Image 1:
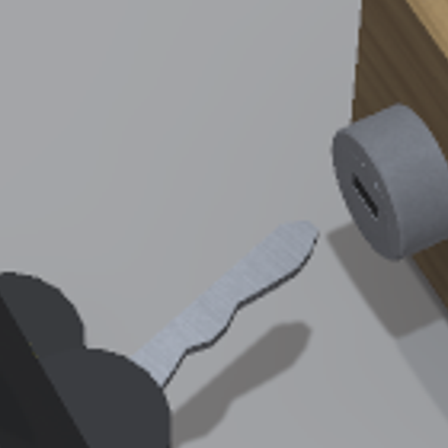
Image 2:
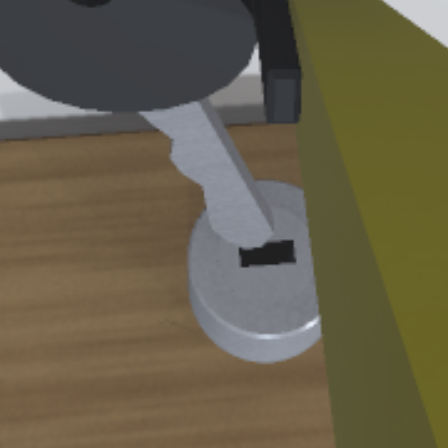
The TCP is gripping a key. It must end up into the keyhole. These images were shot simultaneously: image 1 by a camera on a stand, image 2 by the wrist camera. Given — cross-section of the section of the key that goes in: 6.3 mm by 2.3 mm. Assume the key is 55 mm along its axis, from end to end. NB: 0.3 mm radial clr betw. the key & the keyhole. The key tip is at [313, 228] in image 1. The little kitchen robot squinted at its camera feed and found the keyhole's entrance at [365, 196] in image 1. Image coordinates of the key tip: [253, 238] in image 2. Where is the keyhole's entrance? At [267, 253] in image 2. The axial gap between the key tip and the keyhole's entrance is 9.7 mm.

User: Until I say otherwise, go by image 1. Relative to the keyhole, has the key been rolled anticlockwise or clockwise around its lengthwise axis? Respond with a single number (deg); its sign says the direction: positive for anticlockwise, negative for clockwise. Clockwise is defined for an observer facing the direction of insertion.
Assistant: -4
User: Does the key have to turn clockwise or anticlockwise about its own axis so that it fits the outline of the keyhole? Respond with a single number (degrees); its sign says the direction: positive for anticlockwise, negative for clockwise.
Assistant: 4
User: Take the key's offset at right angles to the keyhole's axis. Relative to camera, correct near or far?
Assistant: Far
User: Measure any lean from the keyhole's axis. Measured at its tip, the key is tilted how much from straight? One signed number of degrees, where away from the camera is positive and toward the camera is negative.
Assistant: +5°
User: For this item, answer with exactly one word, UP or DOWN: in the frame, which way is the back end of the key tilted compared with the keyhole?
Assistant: DOWN
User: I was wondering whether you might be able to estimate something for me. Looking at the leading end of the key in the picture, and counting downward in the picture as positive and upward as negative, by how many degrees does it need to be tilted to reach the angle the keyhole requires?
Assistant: +16°
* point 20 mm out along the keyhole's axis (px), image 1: [239, 252]
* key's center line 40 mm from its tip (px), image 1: [105, 413]
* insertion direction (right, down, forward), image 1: [0.88, -0.37, 0.31]
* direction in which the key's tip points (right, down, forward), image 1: [0.70, -0.60, 0.39]
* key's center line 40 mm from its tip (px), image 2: [135, 47]
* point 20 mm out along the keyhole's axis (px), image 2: [276, 183]
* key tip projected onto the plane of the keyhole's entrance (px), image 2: [250, 269]
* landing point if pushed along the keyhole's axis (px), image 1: [374, 201]
